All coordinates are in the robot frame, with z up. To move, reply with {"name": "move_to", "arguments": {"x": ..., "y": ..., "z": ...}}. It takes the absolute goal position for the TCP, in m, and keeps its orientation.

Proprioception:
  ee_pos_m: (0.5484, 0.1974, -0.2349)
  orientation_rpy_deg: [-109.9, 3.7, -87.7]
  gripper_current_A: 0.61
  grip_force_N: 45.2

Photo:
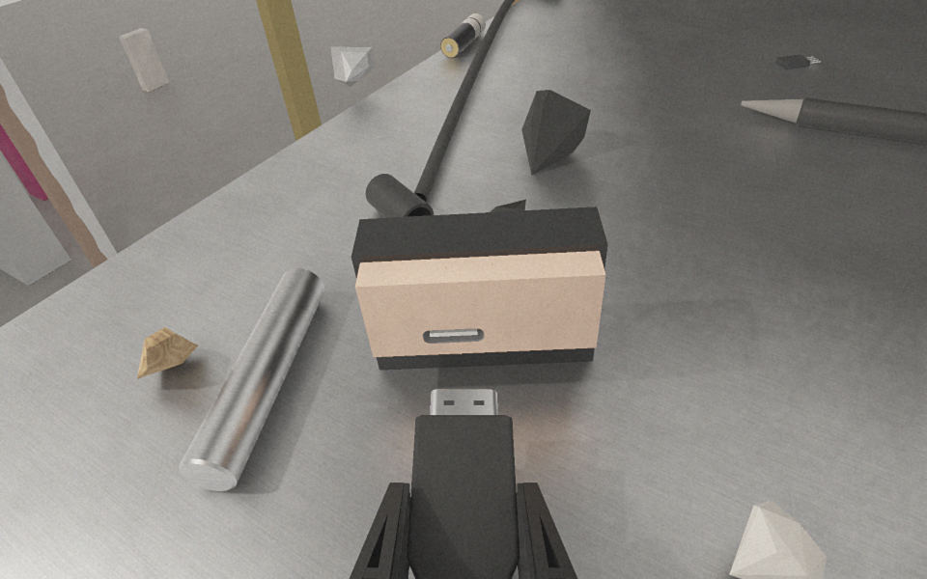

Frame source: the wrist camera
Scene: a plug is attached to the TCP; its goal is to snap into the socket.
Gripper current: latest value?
0.61 A

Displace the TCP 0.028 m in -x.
{"name": "move_to", "arguments": {"x": 0.5204, "y": 0.1974, "z": -0.2349}}
